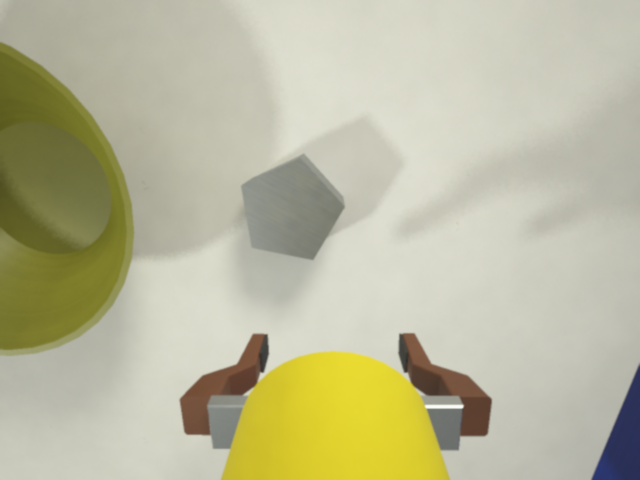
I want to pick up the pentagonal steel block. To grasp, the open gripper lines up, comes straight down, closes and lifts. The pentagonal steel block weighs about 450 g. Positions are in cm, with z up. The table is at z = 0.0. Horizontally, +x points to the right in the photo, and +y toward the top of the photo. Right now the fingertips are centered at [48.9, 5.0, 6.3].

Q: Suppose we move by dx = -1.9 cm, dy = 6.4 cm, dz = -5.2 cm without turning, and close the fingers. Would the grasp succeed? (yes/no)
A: yes
